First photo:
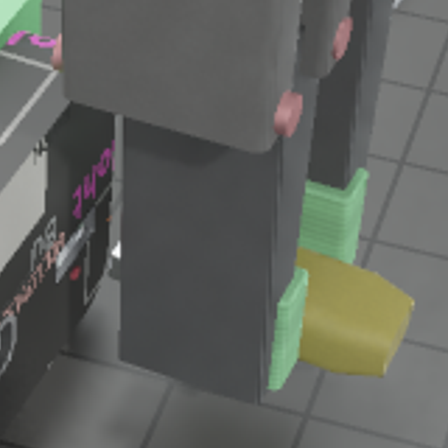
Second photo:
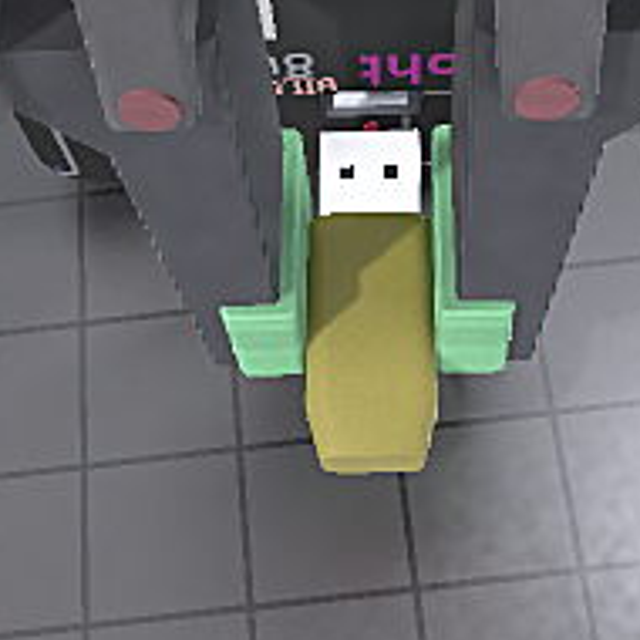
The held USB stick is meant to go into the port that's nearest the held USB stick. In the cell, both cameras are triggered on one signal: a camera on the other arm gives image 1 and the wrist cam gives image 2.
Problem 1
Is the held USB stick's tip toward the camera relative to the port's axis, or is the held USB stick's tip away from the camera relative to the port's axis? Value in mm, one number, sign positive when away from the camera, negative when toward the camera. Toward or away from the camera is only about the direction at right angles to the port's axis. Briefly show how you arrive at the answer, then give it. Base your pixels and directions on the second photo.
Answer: The second photo: tip at (369, 139), port at (370, 103)
The first photo: tip at (126, 239), port at (75, 244)
Let g be the gap along the axis, d the offset away from the second photo's camera, and s the offset to the right in the second photo
s ≈ -0.2 mm
In the second photo it looks 4.3 mm out along the axis: 0.83 g + 0.56 d = 4.3
In the first photo it looks -2.7 mm across the axis (down is positive): 0.75 d - 0.67 s = -2.7
Solving: g = 7.7 mm, d = -3.8 mm
=> -3.8
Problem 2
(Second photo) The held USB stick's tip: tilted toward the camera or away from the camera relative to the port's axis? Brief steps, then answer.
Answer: Tip at (369, 139)
30 mm back along its center line: (371, 373)
If it were straight, that would be at (370, 369)
The difference has a component of 4.3 px away from the camera
At about 3.21 px/mm, that's 4.3 / 3.21 = 1.3 mm
Its back end leans asin(1.3 / 30) = 2° that way, so its tip points toward the camera
=> toward
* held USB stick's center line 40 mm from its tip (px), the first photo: (395, 337)
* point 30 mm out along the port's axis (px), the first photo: (271, 308)
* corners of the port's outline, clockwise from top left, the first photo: (94, 204), (93, 231), (56, 284), (56, 257)
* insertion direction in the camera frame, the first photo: [-0.89, -0.35, 0.28]
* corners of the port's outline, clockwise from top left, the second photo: (319, 93), (420, 90), (419, 113), (322, 116)
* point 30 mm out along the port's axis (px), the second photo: (372, 319)
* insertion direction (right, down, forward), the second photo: [0.01, -0.91, 0.41]
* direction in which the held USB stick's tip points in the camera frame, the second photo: [0.00, -0.93, 0.37]
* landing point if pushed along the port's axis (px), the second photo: (369, 86)
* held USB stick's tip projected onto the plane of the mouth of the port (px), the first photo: (76, 223)
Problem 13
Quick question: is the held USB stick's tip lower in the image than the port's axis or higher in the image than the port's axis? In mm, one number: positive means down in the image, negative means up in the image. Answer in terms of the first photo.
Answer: -2.8
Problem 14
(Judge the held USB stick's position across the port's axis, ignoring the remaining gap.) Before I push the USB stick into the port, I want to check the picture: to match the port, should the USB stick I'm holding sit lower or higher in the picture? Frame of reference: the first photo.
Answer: lower
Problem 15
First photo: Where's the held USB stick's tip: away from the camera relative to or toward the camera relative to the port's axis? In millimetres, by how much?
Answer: toward, 2.7 mm
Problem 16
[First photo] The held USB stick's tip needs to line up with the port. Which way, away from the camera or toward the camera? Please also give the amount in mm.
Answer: away, 2.7 mm
